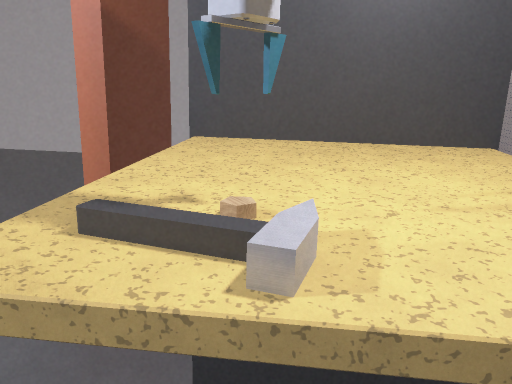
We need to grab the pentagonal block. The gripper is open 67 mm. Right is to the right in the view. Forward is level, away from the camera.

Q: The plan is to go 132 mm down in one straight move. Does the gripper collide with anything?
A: Yes.
